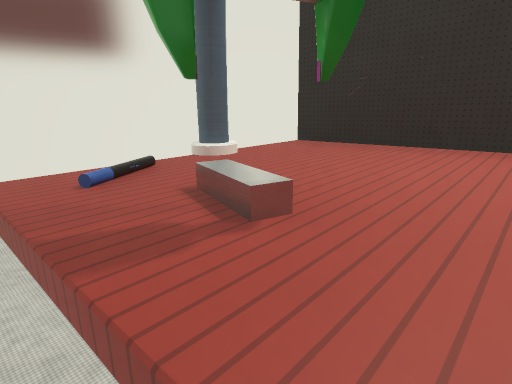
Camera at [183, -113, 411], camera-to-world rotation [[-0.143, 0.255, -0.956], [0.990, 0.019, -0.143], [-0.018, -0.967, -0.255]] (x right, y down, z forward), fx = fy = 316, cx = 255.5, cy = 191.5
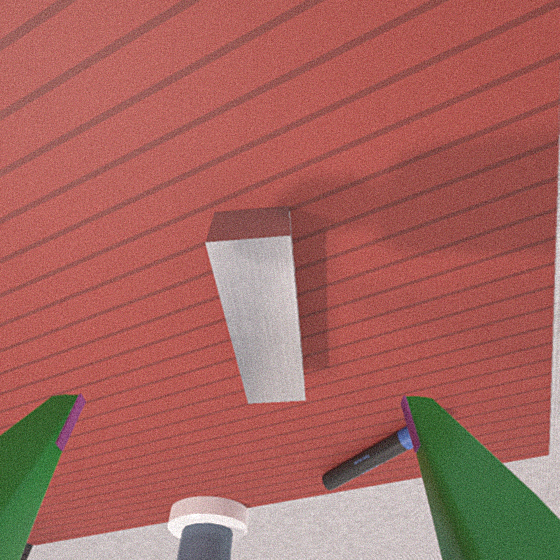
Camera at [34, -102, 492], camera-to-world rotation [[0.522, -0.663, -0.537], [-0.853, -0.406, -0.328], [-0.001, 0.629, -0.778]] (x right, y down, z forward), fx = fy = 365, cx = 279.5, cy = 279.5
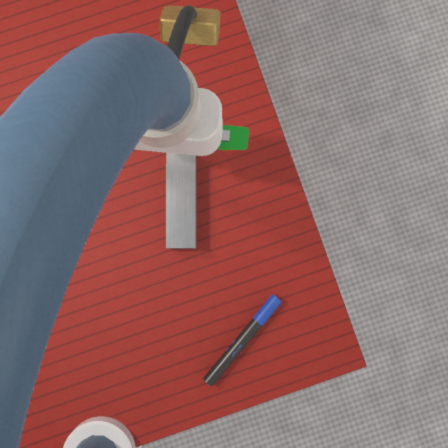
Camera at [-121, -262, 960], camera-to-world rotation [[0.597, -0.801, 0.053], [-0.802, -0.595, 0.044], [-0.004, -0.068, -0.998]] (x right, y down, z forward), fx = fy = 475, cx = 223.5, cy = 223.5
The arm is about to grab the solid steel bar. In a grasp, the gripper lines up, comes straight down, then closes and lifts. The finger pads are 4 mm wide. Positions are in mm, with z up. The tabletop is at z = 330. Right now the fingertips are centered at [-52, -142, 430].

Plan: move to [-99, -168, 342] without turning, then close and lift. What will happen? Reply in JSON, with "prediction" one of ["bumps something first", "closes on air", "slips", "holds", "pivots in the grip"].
{"prediction": "holds"}
